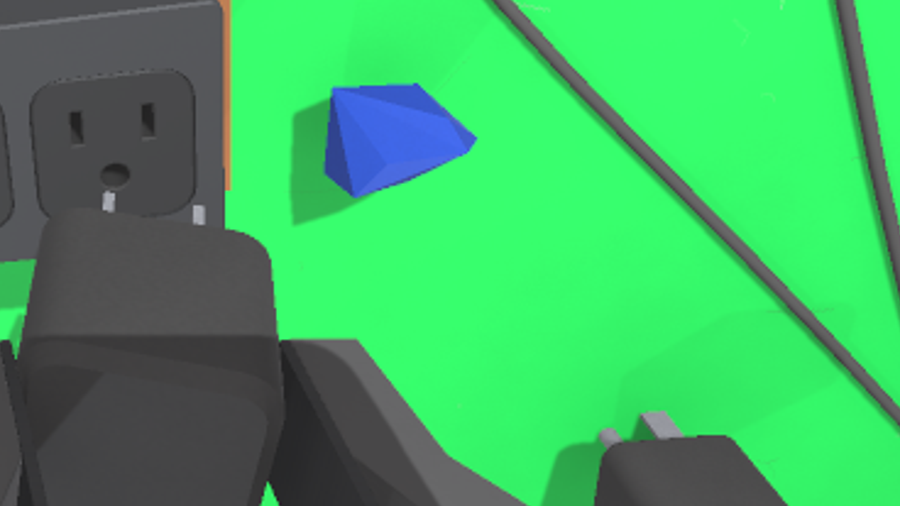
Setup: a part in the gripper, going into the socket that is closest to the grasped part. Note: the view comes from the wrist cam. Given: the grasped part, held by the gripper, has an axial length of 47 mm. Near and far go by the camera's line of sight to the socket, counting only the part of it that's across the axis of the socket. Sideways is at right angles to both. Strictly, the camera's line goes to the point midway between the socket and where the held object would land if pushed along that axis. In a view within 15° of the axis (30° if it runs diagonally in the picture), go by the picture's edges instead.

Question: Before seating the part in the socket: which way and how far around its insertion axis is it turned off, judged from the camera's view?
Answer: clockwise 10°
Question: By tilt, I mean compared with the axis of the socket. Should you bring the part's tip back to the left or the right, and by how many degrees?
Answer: The left, 11°
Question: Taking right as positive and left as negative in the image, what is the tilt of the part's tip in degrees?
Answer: 11°
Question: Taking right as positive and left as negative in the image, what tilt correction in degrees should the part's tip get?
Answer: -11°
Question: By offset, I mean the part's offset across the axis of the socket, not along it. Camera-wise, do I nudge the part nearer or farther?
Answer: farther
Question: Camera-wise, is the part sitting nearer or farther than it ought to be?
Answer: nearer
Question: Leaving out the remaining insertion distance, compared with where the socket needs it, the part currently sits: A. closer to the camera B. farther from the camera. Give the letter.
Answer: A
